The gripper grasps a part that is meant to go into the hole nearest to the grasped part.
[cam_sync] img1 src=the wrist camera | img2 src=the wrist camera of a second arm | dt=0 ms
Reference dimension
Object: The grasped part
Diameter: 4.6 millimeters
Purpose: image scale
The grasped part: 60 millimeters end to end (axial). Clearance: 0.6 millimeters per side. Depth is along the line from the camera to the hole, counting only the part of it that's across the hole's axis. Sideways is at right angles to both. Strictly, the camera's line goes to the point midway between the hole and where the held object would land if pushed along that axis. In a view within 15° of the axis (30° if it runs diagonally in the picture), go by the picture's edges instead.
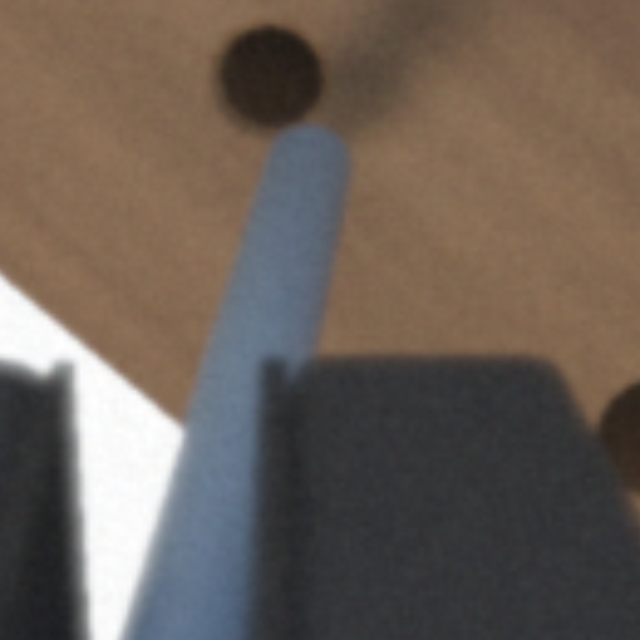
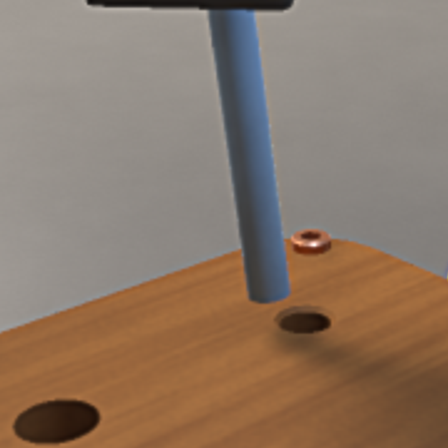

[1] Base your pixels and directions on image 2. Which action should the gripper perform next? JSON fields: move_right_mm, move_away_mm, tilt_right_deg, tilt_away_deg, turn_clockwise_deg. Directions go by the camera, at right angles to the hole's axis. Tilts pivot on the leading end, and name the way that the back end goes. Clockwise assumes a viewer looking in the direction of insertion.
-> {"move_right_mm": 3.8, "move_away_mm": 2.0, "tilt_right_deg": 5, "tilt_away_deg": 0, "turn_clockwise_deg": 0}
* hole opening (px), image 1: (270,80)
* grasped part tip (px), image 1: (309,166)
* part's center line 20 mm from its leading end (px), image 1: (261,353)
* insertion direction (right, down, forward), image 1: [0.12, -0.43, 0.90]
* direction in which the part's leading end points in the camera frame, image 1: [0.11, -0.51, 0.85]
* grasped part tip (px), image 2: (269,293)
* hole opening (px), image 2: (305,319)
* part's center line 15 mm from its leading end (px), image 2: (251,161)
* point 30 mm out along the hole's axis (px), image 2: (300,51)
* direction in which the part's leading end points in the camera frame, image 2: [0.09, 0.92, 0.38]
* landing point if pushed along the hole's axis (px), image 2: (270,328)
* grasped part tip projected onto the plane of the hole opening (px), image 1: (317,143)
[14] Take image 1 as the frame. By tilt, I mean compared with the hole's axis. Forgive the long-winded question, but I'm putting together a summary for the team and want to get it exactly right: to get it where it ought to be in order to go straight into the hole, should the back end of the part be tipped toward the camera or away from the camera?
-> Toward
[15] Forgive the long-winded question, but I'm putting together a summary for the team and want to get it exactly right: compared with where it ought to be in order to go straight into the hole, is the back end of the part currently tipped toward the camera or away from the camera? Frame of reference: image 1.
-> Away
